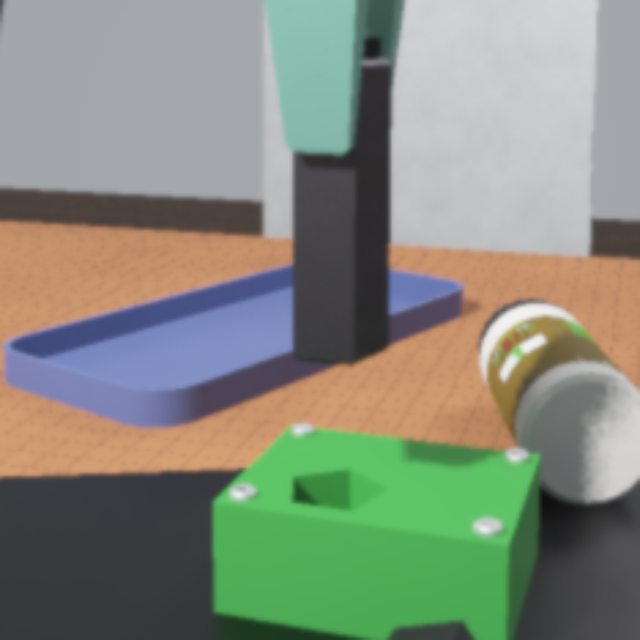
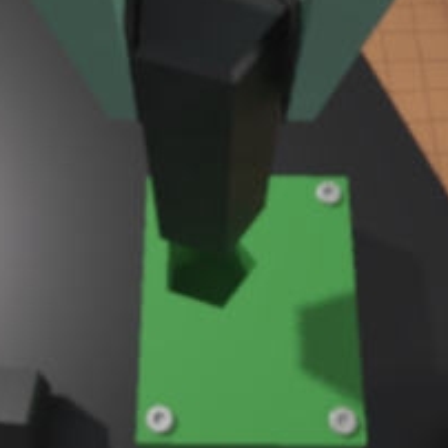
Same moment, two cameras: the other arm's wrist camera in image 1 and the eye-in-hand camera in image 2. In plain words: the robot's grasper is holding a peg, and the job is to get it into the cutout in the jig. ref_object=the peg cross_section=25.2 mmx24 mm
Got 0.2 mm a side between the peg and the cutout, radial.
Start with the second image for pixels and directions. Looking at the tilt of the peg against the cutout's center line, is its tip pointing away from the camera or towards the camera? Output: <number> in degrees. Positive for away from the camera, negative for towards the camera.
0
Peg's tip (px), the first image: (336, 352)
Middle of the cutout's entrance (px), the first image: (335, 489)
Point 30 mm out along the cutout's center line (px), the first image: (335, 374)
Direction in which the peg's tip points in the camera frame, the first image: [-0.01, 0.99, 0.12]
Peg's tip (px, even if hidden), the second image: (207, 209)
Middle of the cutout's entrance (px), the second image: (207, 263)
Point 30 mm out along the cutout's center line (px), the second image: (207, 219)
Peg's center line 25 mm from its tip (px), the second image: (207, 159)
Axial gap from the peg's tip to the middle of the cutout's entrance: 36 mm
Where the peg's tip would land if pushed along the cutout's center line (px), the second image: (207, 263)
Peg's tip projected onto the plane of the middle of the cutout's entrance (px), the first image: (335, 489)
